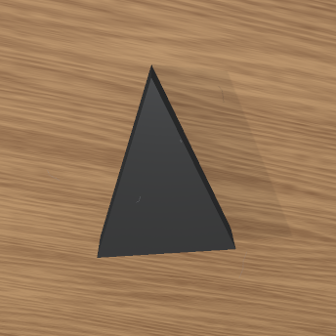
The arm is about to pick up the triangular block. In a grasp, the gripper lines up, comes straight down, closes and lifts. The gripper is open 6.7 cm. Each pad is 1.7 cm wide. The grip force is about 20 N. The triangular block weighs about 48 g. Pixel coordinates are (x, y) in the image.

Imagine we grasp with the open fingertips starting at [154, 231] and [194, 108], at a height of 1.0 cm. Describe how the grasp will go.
A finger hits the triangular block on the way in.
